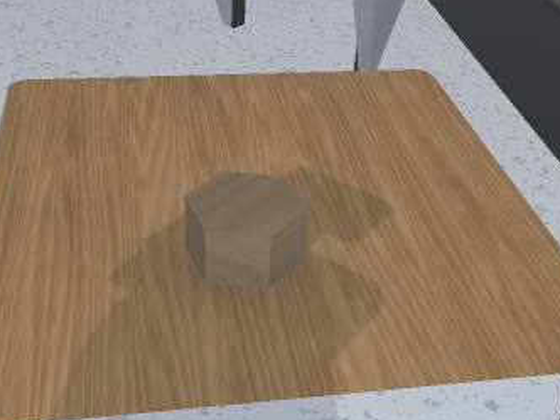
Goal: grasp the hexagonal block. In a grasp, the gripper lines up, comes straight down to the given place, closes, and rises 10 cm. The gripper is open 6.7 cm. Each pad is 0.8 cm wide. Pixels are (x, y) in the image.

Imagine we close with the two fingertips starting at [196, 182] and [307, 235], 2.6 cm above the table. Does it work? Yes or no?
Yes
